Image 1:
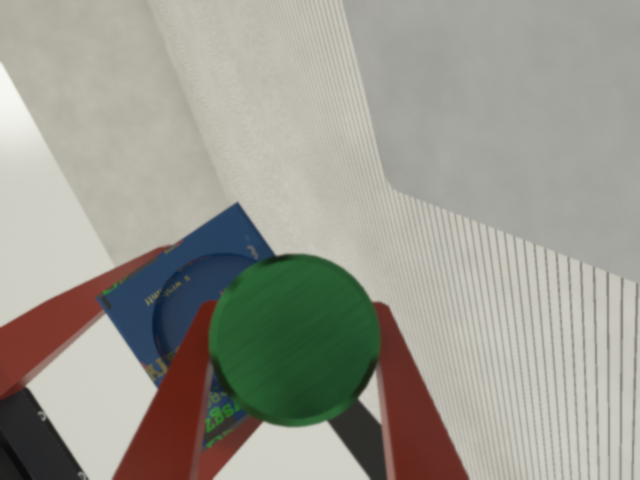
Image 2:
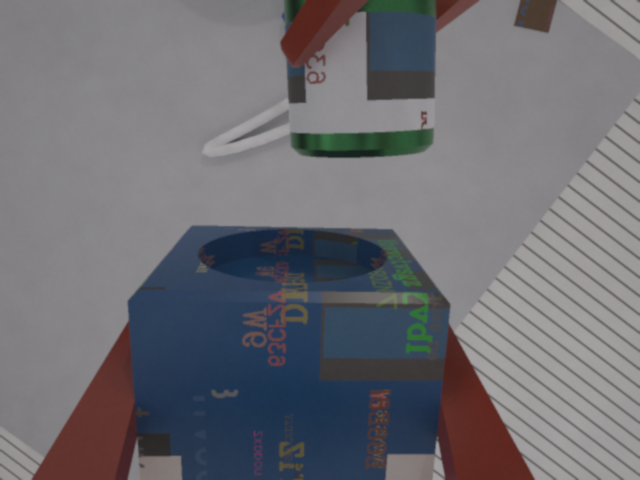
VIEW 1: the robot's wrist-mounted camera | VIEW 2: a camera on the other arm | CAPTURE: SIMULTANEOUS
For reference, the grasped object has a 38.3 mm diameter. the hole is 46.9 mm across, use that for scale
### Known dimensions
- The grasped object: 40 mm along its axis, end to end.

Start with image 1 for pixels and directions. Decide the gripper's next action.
Tilt the grasped object's back end 3 deg down in the image, pivoting on its leading end. Shift the grasped object 23.8 mm left and 5.0 mm up in the image. Then push it straight in.
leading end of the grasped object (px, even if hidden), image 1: (295, 339)
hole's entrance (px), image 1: (222, 321)
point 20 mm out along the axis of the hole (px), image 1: (215, 322)
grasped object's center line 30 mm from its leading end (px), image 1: (295, 338)
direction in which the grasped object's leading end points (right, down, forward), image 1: [-0.05, 0.20, 0.98]
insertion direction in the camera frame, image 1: [-0.08, 0.14, 0.99]
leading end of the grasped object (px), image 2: (361, 151)
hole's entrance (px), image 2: (293, 251)
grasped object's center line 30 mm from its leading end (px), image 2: (359, 33)
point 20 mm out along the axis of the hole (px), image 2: (295, 171)
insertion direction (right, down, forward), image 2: [-0.03, 0.96, 0.26]
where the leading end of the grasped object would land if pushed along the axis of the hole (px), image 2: (357, 236)
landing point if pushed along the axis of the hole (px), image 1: (293, 336)

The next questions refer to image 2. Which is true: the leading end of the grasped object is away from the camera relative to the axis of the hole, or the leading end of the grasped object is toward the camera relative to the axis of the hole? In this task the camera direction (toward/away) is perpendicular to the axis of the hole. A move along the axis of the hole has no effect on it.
away

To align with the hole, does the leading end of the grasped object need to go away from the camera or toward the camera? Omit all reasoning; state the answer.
toward
